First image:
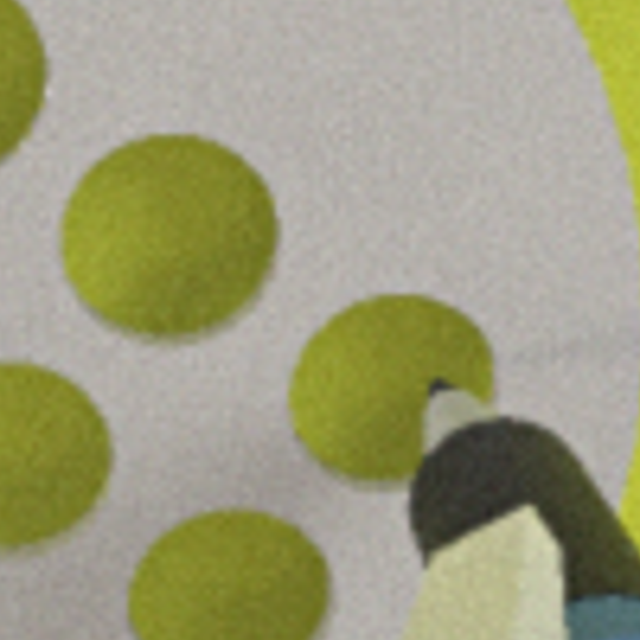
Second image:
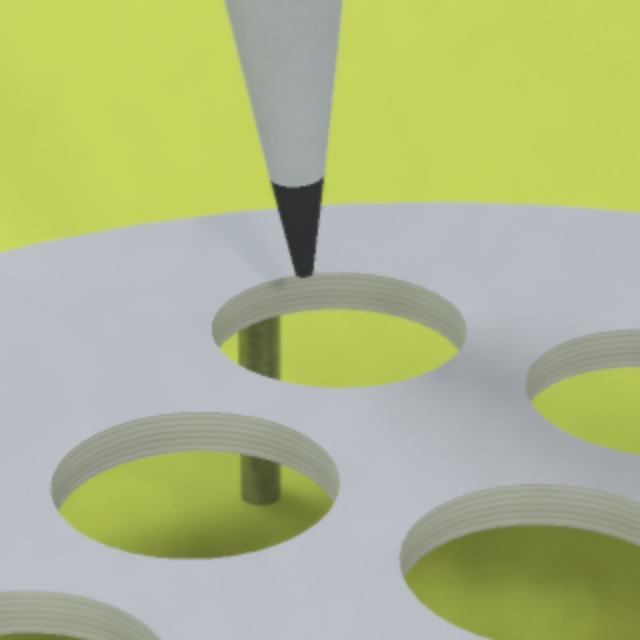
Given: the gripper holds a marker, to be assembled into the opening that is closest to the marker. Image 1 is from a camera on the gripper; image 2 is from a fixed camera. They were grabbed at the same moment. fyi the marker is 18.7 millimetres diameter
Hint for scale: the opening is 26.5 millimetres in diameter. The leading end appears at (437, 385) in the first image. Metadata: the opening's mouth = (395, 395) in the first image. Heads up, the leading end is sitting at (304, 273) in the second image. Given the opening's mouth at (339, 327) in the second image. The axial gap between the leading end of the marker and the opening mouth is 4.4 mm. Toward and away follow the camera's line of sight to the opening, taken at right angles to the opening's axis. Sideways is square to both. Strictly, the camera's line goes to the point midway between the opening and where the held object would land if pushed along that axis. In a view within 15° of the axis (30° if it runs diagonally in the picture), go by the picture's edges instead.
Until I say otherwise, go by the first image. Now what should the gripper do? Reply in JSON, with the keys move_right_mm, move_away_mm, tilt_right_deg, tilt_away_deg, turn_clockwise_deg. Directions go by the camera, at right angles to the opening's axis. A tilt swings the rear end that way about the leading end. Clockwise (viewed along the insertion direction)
{"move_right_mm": -5.1, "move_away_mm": 0.5, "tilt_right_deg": 0, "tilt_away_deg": 5, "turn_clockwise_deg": 0}
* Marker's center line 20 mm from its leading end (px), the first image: (462, 434)
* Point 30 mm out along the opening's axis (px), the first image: (441, 491)
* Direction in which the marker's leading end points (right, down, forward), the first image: [-0.17, -0.19, 0.97]
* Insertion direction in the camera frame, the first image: [-0.22, -0.27, 0.94]
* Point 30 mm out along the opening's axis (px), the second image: (343, 38)
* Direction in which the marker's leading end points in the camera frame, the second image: [0.07, 0.76, 0.65]
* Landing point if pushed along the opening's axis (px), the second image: (304, 311)
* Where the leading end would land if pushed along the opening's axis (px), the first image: (430, 373)
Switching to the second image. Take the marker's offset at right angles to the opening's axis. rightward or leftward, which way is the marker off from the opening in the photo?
leftward
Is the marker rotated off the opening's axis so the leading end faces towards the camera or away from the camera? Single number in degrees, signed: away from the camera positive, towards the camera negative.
4
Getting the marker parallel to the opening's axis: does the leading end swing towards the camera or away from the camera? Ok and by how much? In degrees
4 degrees towards
